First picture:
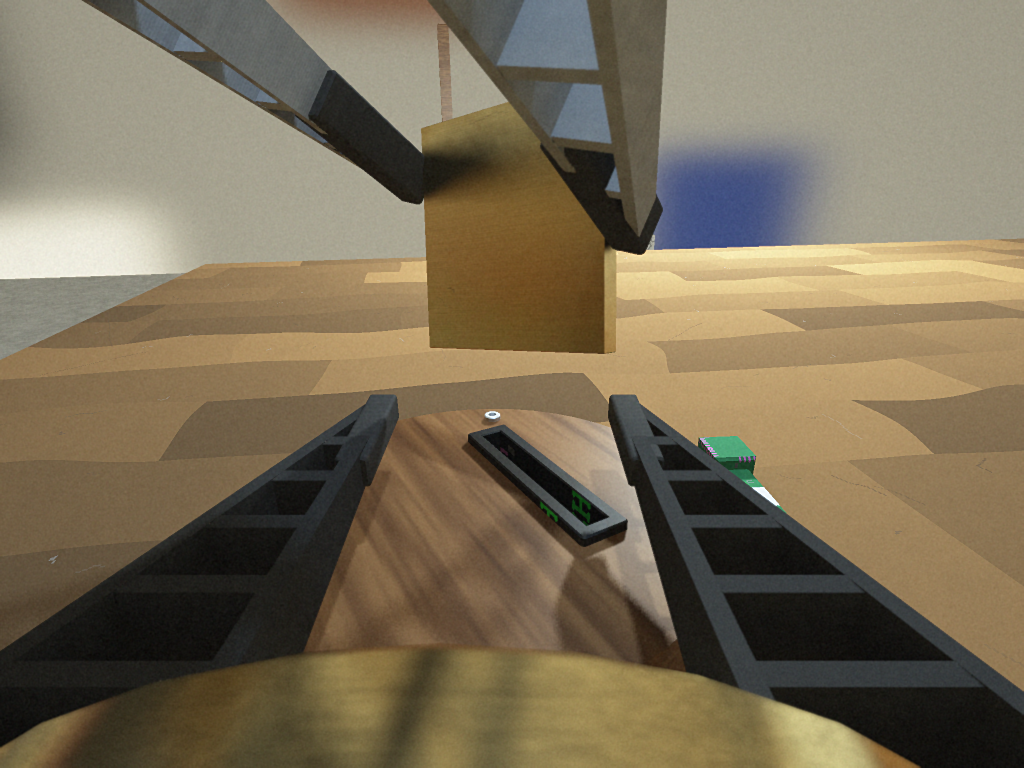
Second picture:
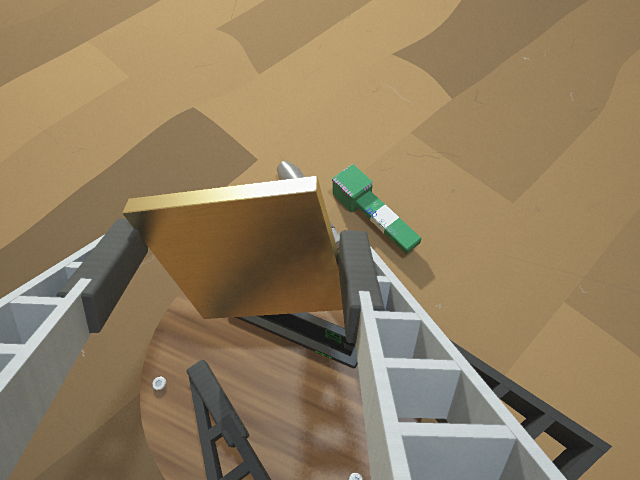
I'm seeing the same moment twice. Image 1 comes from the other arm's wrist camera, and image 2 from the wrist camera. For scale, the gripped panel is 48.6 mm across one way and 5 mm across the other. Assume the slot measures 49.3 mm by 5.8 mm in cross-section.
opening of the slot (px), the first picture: (536,470)
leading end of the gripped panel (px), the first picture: (513,349)
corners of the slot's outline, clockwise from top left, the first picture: (482,435), (500,430), (607,516), (586,524)
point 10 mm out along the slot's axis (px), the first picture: (537,435)
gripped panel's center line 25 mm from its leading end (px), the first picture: (511,236)
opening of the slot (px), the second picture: (294,324)
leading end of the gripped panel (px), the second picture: (275,308)
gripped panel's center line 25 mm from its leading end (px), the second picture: (251,261)
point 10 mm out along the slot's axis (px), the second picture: (292,315)
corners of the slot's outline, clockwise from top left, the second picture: (243,294), (356,341), (350,355), (236,306)
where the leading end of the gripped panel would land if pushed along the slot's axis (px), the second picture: (287,338)
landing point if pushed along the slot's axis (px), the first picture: (514,476)
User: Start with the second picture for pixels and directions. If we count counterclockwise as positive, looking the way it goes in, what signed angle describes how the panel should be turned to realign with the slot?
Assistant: -23°
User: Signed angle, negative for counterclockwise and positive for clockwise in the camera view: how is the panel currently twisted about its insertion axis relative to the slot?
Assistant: -23°
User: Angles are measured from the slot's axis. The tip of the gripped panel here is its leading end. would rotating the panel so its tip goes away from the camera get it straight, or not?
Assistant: yes
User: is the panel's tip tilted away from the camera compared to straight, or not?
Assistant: no
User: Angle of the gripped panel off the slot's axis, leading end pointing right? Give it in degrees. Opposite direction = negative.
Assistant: 4
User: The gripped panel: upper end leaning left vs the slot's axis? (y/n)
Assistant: yes
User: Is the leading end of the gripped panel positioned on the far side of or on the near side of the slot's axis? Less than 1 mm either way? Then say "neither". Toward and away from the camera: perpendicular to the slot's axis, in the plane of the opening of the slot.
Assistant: near side
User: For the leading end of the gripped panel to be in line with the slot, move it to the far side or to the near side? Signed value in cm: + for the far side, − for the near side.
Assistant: 0.43
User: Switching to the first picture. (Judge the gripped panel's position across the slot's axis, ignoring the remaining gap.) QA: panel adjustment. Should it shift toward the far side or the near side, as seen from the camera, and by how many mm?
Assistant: Far side, 3.0 mm
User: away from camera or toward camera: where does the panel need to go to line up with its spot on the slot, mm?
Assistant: away from camera, 3.0 mm
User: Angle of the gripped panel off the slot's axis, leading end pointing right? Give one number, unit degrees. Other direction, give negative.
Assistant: 1
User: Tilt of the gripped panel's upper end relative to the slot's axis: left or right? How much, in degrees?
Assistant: 1 degree left
